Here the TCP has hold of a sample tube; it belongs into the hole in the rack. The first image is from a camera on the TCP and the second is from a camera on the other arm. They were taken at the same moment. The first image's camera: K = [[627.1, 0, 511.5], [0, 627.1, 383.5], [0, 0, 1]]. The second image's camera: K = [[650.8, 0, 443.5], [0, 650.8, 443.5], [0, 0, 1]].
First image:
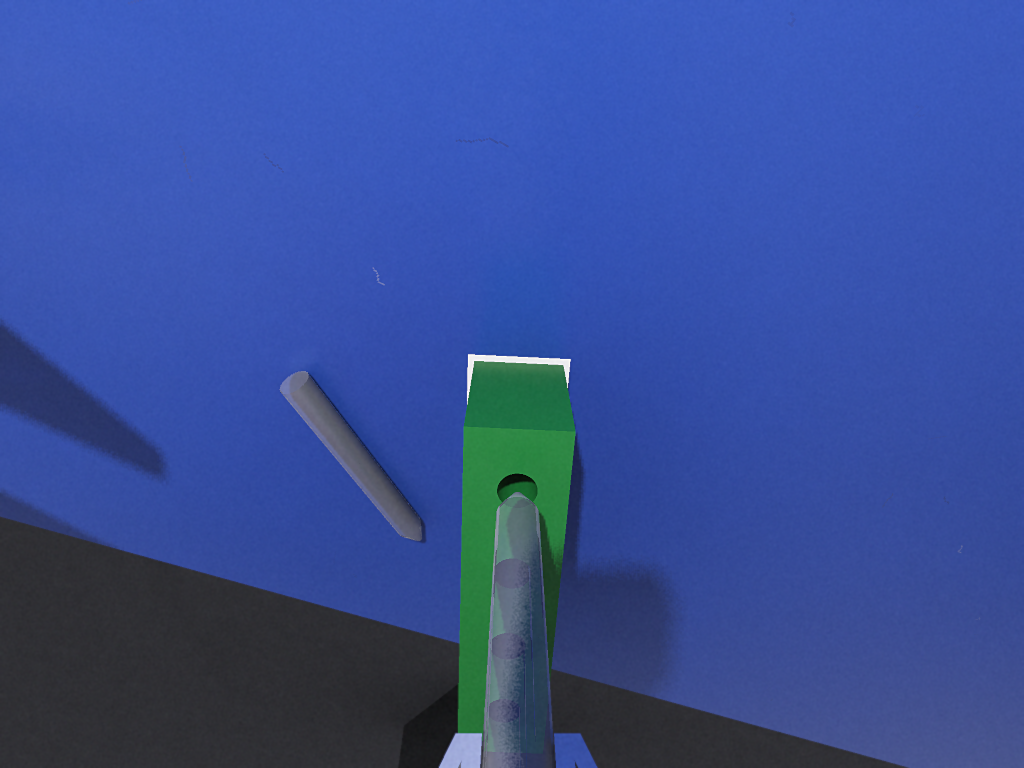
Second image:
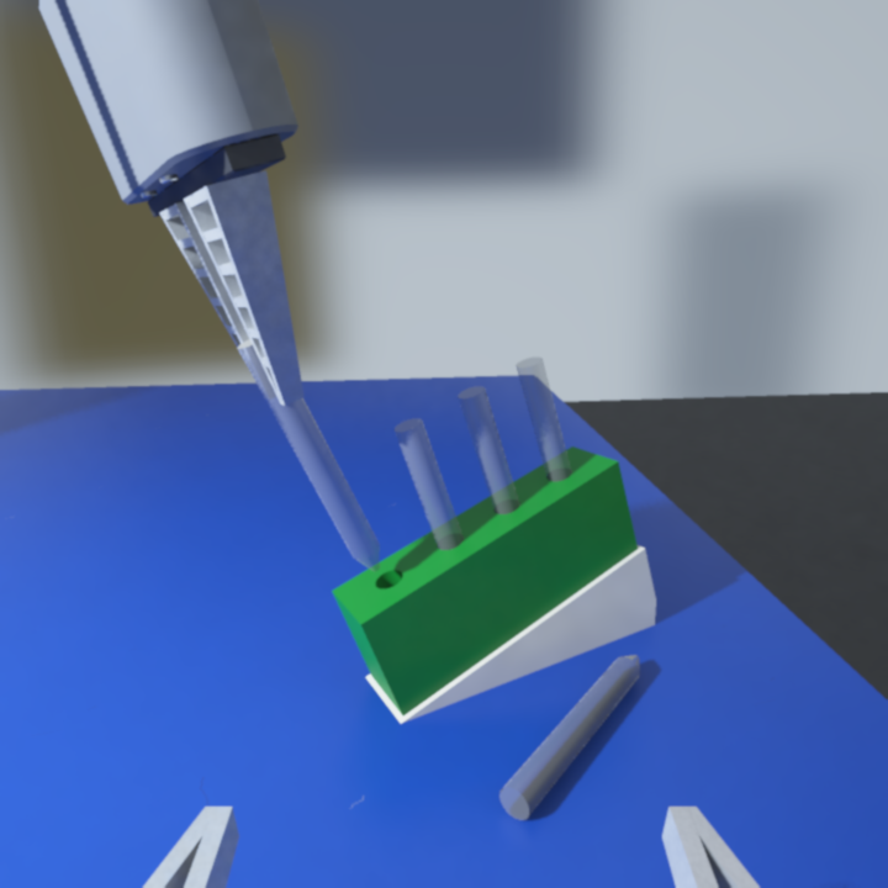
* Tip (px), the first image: (517, 496)
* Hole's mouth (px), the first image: (517, 490)
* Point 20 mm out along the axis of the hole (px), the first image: (517, 533)
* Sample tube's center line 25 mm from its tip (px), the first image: (517, 547)
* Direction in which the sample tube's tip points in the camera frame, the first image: [0.01, -0.33, 0.94]
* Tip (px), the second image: (376, 569)
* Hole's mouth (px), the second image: (389, 579)
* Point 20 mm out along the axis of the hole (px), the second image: (372, 540)
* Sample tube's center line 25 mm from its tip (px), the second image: (350, 521)
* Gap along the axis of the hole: 8 mm
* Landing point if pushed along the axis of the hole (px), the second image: (382, 583)
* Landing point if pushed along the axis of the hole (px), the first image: (517, 481)
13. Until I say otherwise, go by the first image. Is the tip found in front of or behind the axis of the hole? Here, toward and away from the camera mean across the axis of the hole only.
In front
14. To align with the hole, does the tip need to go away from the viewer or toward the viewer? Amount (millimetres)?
3 mm away
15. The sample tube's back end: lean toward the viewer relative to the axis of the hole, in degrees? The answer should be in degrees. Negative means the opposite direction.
5
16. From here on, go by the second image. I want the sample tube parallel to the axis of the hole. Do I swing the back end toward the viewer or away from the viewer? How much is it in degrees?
1 degree away
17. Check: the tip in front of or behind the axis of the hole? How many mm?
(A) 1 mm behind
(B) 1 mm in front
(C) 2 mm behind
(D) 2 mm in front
B
